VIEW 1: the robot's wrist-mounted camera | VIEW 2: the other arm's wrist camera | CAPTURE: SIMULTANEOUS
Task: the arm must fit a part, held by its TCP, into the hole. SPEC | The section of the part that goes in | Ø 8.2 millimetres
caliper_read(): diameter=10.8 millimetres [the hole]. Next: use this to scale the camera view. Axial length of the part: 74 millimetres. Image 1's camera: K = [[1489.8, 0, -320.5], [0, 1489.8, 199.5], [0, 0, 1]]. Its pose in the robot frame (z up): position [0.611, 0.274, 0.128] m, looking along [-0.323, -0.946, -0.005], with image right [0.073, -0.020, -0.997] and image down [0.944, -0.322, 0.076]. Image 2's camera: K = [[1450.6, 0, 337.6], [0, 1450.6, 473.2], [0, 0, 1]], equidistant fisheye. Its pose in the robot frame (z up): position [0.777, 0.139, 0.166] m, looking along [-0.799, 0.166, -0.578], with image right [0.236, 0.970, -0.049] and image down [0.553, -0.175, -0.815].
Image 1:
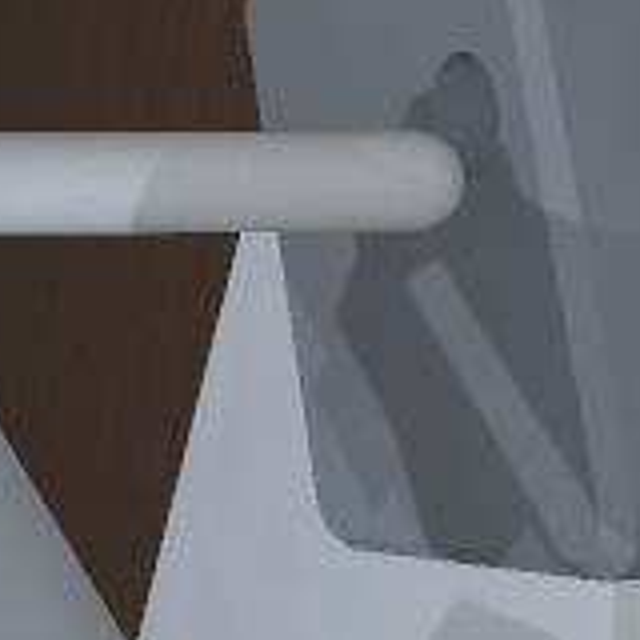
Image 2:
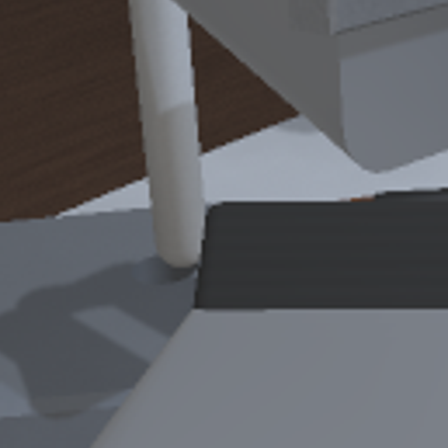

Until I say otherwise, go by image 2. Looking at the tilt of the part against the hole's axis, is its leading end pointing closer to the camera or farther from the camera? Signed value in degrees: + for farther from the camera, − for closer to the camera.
-4
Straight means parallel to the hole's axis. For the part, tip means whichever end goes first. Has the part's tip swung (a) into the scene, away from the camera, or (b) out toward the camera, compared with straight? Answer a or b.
b
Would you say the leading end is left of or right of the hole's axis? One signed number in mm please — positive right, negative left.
3
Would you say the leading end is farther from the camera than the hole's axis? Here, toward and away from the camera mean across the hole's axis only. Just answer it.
no
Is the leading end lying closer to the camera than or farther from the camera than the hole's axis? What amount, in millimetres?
6 mm closer
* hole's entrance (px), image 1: (463, 115)
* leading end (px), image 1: (458, 180)
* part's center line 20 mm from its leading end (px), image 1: (210, 182)
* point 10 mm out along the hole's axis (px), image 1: (345, 124)
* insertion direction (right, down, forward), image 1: [1.00, -0.08, 0.01]
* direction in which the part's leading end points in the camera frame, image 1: [1.00, -0.01, 0.00]
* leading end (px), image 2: (184, 265)
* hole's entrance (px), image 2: (164, 268)
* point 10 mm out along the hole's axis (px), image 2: (157, 212)
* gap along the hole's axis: 3 mm
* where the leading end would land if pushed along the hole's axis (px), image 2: (186, 283)
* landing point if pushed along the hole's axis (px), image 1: (498, 177)
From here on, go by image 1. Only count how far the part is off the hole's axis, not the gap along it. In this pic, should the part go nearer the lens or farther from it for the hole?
Farther
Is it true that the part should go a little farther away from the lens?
Yes
